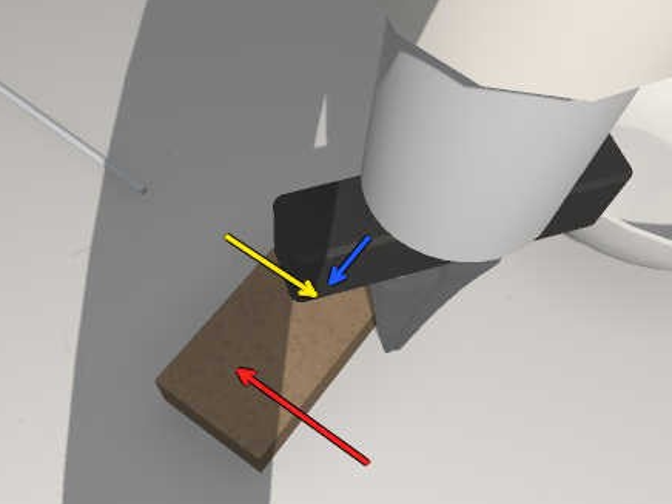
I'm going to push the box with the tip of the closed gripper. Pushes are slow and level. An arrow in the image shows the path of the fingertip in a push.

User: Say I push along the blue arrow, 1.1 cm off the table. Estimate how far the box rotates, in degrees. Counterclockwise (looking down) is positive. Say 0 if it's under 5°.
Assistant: 0
